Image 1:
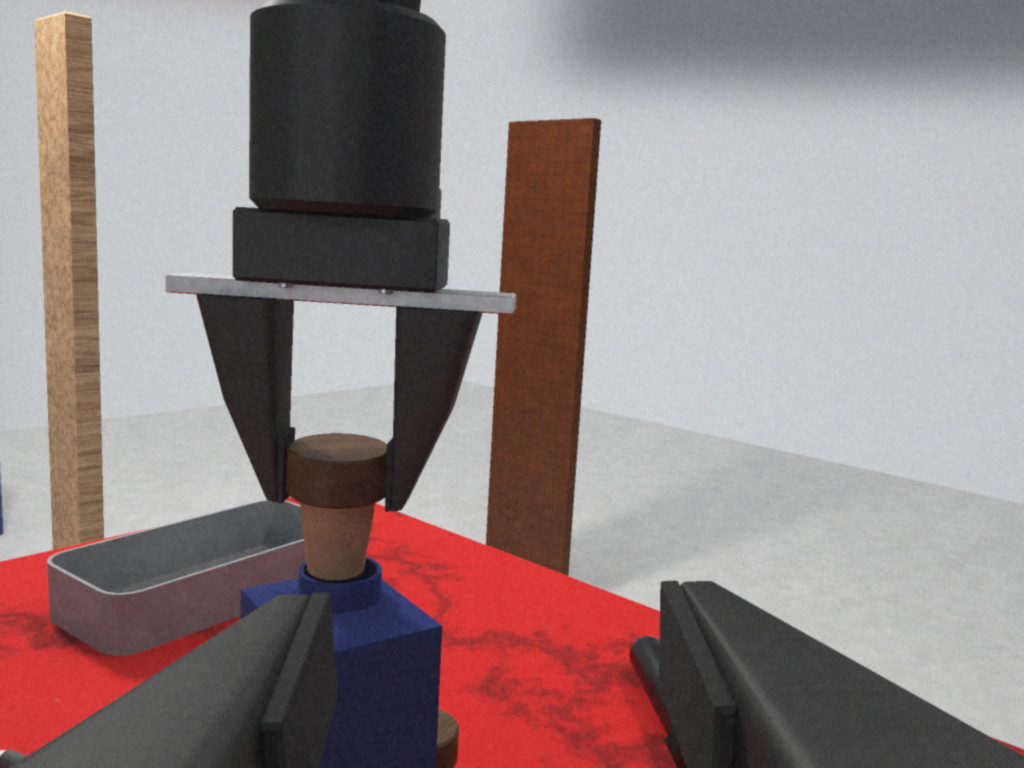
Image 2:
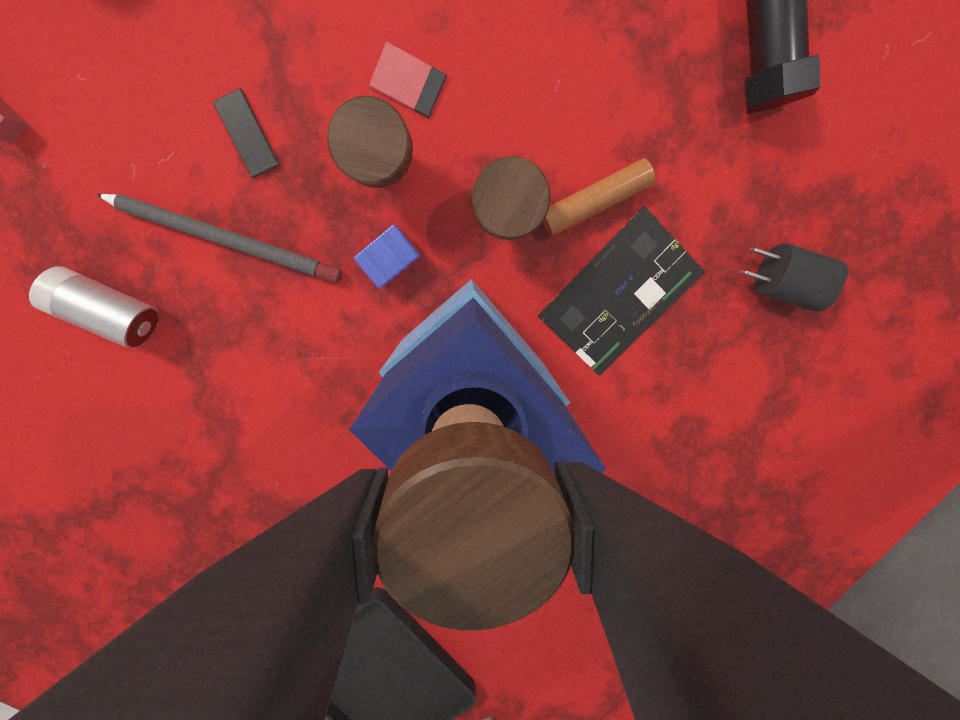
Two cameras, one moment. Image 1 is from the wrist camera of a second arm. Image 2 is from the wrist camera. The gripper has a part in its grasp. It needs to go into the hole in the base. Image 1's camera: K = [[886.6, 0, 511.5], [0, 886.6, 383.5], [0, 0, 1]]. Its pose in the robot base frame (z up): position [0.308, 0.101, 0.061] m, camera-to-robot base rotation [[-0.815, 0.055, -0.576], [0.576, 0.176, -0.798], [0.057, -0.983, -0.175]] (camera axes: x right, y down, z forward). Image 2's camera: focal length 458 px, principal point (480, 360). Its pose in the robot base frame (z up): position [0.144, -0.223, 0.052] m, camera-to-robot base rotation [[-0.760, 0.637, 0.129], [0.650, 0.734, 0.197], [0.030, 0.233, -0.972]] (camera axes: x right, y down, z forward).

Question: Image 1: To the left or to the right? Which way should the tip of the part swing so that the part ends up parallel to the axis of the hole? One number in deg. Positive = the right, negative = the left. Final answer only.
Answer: 1

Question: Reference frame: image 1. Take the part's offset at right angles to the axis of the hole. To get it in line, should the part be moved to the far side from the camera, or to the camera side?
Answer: To the far side from the camera, 1 mm.

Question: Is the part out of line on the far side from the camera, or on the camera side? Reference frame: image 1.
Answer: On the camera side, 1 mm.

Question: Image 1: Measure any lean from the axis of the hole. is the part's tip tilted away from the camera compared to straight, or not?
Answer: yes

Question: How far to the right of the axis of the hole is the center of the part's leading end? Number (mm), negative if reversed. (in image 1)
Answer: -2

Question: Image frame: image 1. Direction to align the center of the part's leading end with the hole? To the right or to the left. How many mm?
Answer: right, 2 mm

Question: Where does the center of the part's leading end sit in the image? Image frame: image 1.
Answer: (335, 568)

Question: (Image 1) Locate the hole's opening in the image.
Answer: (340, 568)

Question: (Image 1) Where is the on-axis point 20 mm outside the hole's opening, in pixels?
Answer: (342, 516)

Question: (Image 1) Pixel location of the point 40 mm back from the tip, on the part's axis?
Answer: (339, 464)

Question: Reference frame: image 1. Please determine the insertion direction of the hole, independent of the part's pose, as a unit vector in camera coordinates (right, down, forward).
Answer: [-0.06, 0.98, 0.17]

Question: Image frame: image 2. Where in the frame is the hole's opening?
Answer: (473, 433)

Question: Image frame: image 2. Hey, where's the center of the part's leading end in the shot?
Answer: (468, 438)

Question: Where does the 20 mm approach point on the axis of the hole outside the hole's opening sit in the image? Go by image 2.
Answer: (475, 467)

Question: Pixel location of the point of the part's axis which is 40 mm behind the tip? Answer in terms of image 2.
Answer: (473, 529)

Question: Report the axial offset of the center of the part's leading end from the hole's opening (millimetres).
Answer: 1 mm

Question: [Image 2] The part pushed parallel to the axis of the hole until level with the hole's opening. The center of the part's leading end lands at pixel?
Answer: (468, 438)

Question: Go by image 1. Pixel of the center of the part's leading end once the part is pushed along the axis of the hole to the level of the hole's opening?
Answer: (335, 569)
